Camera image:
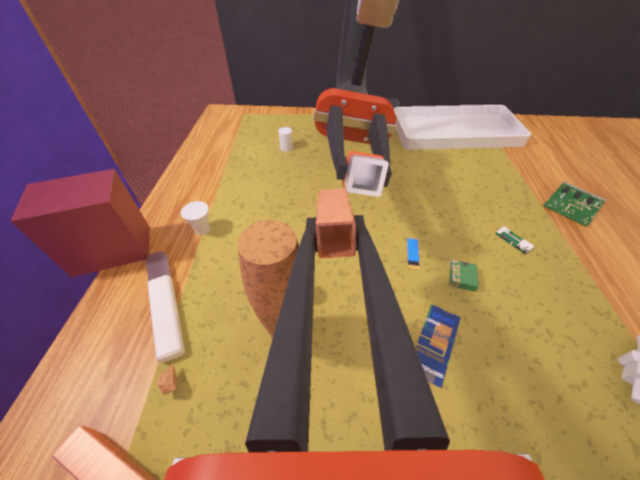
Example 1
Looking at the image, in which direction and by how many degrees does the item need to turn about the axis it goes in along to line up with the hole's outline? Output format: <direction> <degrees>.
clockwise 13
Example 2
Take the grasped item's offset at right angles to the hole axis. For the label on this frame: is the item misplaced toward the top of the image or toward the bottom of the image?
Bottom
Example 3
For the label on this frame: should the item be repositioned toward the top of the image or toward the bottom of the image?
Top
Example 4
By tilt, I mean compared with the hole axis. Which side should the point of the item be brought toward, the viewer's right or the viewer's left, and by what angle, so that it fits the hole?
The viewer's left, 2°
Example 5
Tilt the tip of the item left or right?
Left
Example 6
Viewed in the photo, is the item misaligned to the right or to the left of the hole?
Left
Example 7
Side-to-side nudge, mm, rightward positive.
27.9 mm
